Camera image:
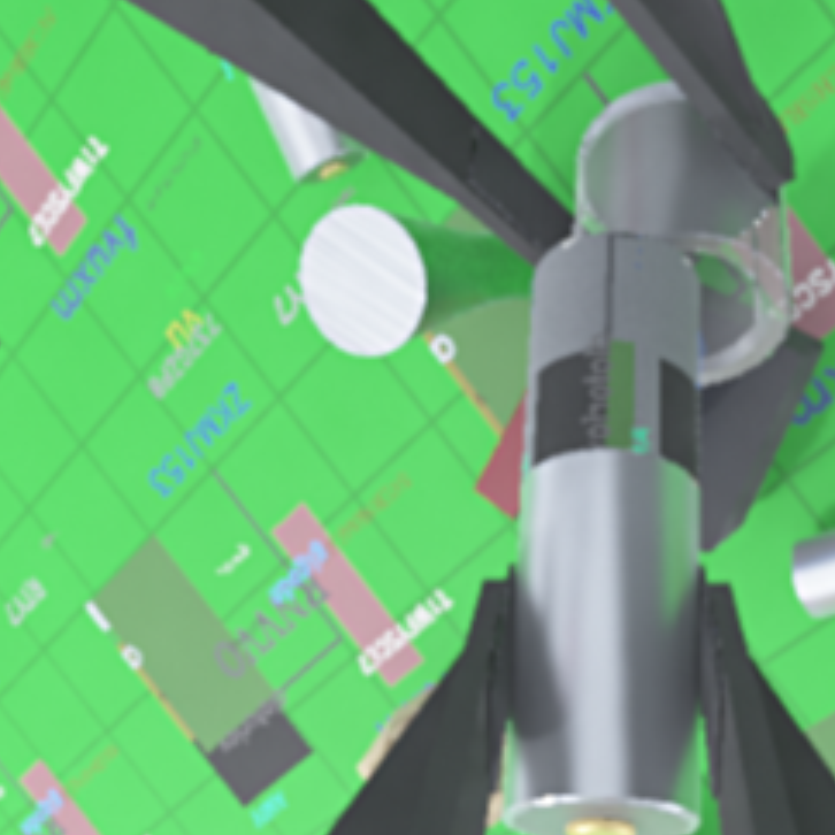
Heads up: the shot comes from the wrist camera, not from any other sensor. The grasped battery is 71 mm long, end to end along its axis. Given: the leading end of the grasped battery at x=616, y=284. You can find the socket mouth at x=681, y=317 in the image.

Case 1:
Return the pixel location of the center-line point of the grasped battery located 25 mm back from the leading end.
x=611, y=455
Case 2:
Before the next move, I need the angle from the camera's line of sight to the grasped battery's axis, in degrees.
52°
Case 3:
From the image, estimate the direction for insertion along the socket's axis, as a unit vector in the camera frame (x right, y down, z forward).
[0.01, -0.89, 0.46]
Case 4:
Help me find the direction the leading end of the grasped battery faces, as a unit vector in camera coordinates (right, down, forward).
[0.02, -0.93, 0.37]
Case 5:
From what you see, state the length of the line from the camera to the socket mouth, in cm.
17.6 cm
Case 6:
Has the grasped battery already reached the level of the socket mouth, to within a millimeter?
No
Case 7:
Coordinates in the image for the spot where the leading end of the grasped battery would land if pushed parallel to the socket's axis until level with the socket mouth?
x=616, y=251
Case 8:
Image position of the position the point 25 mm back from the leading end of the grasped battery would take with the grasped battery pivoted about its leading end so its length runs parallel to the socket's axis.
x=613, y=444
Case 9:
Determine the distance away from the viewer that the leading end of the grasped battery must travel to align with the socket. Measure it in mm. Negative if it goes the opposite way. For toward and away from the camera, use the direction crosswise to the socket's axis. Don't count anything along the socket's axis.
12.4
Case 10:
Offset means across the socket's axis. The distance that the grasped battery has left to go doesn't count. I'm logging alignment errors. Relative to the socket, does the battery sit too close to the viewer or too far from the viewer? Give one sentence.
It sits too close to the viewer.
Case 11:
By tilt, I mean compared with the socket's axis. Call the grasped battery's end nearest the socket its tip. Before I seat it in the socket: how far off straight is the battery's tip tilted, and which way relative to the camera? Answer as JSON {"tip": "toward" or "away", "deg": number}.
{"tip": "toward", "deg": 6}
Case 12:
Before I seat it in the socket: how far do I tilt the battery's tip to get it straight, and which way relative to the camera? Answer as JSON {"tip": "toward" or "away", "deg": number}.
{"tip": "away", "deg": 6}
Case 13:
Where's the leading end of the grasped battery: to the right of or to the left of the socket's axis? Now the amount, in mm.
Left, 8.7 mm
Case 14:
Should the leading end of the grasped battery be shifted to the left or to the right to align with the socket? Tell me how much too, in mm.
Right, 8.7 mm
